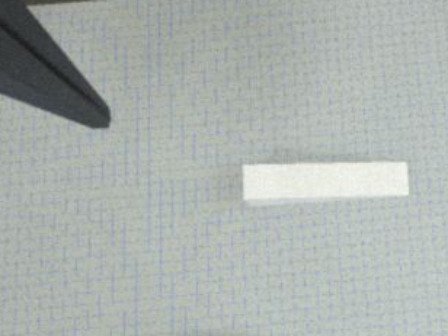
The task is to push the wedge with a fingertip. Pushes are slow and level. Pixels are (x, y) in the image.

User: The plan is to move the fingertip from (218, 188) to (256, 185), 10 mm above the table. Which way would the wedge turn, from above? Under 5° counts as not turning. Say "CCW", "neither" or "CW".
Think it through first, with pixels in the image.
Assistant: In the image, it goes mostly right.
The center of mass is at (308, 183).
The push's line passes through the center of mass.
Pushing right, through the center of mass, slides it with almost no turn.
Answer: neither
